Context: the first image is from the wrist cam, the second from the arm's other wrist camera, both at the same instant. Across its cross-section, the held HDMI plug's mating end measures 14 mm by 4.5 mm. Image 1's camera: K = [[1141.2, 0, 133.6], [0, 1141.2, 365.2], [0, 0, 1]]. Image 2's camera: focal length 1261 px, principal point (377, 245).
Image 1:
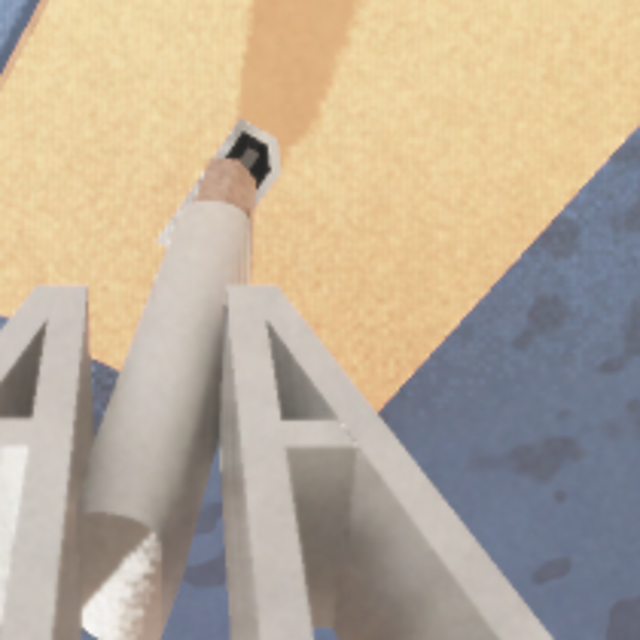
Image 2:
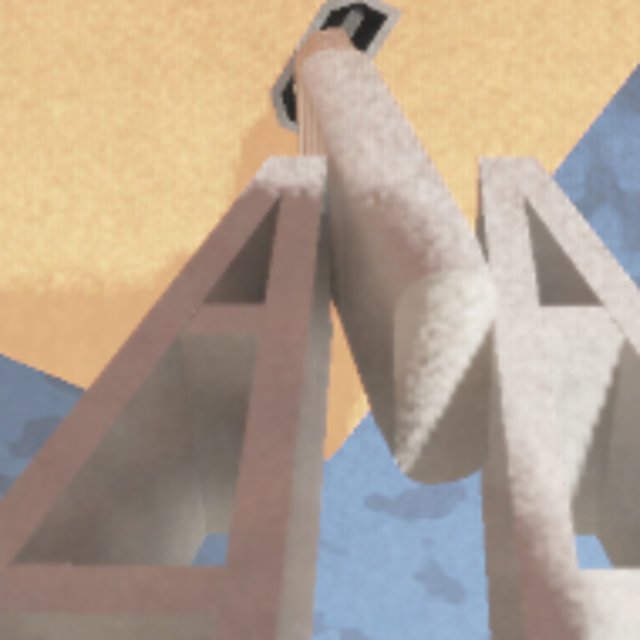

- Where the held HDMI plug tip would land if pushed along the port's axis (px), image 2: (324, 72)
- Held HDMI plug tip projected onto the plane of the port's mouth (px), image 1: (228, 190)

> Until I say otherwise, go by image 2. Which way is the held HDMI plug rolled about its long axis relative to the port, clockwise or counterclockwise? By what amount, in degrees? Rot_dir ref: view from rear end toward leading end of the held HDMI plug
30° counterclockwise

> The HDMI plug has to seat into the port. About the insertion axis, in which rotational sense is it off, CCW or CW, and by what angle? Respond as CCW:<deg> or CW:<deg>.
CCW:30
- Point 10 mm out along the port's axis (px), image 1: (229, 245)
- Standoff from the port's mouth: 6.1 mm
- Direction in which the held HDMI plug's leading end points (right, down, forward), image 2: [-0.20, -0.47, 0.86]
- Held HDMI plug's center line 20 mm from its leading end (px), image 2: (363, 198)
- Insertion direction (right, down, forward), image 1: [0.02, -0.59, 0.81]
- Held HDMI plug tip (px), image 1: (231, 218)
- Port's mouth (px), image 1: (224, 197)
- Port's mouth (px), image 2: (328, 64)

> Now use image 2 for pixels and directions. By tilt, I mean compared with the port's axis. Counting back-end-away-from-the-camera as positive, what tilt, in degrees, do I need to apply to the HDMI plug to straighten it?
8 degrees
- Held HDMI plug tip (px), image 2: (320, 103)
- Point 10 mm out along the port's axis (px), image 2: (322, 116)
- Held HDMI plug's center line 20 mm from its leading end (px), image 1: (190, 350)

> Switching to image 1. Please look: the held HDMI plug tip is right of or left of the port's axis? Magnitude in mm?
0.5 mm right
